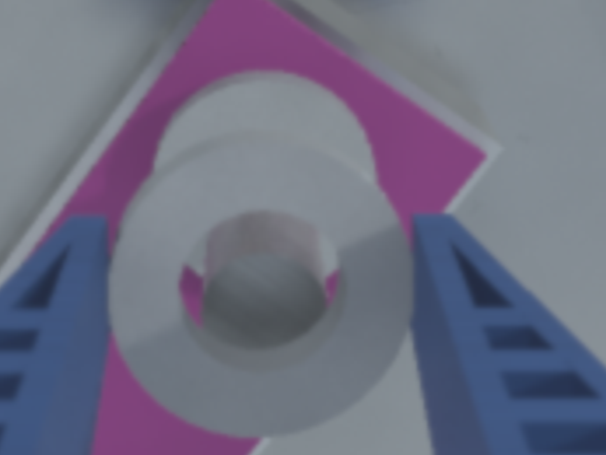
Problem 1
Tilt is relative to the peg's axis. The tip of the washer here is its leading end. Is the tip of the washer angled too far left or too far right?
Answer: Too far left
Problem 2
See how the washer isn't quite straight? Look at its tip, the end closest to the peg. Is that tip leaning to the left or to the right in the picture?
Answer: Left
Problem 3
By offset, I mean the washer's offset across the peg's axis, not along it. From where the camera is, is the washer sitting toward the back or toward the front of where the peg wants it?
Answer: front
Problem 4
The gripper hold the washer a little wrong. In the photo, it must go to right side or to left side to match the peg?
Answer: Right side
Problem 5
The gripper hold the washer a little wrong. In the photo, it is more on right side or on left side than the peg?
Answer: Left side
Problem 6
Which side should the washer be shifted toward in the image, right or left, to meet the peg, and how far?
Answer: Right, 0.8 mm
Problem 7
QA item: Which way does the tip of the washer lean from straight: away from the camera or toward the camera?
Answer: The tip leans 4° away from the camera.
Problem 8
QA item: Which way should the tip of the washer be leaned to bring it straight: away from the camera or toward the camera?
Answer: The tip should be leaned 4° toward the camera.
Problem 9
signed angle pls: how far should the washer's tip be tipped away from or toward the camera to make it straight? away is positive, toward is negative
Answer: -4°
